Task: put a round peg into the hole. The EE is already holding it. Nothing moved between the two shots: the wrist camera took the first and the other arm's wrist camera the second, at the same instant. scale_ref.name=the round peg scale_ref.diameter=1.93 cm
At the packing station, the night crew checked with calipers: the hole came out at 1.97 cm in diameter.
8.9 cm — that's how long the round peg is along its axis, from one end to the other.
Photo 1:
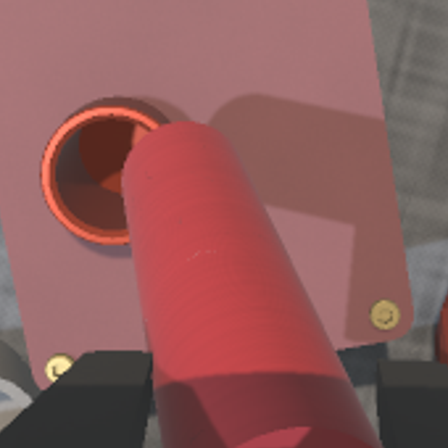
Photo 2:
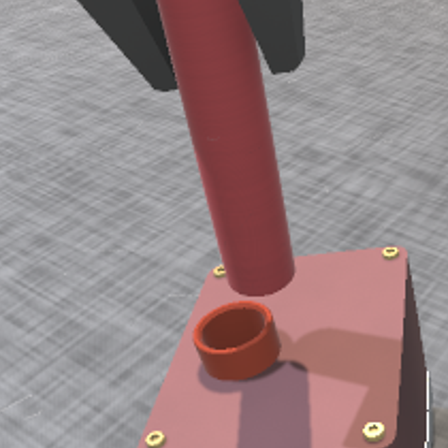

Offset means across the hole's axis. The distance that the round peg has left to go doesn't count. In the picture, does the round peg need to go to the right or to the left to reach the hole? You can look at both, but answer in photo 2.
It needs to go to the left.
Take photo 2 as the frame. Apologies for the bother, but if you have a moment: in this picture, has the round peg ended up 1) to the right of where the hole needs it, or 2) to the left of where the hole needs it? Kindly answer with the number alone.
1
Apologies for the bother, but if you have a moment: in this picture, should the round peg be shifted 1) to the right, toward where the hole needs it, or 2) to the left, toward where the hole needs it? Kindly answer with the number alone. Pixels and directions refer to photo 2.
2
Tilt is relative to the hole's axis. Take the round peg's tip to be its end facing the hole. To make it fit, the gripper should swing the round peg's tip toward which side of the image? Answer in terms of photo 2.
Right
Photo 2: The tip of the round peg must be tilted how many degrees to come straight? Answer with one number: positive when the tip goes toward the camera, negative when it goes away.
+11°
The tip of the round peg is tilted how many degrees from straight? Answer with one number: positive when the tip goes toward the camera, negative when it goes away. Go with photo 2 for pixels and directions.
-11°
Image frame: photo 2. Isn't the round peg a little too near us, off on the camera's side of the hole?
Yes
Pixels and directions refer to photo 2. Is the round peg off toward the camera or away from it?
toward
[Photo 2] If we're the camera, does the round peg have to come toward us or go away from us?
away from us
